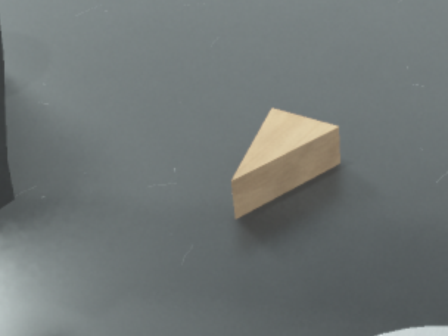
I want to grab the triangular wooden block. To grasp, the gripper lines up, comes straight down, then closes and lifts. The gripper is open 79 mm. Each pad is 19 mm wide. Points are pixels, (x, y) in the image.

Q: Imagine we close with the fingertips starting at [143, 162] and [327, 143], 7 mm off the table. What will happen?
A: A finger hits the triangular wooden block on the way in.
